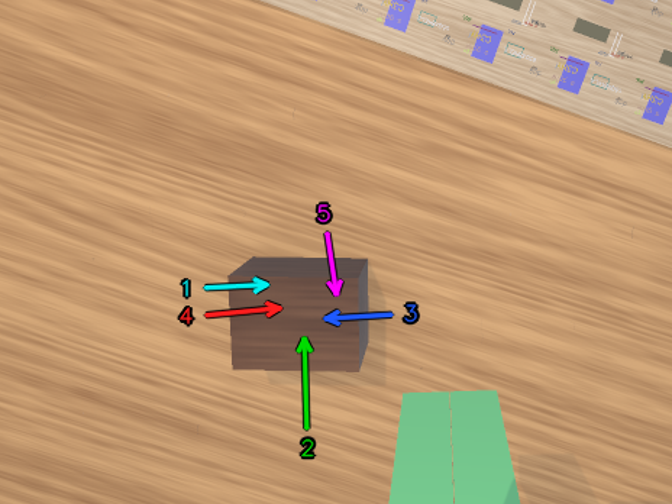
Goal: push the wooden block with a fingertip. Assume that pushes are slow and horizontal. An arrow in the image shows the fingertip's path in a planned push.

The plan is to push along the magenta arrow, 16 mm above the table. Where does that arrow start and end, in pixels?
From (327, 233) to (336, 293)

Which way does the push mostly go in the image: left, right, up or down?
down

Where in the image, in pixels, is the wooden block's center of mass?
(303, 311)

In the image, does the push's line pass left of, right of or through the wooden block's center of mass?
Right of it

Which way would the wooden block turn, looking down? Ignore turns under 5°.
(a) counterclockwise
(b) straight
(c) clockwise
c
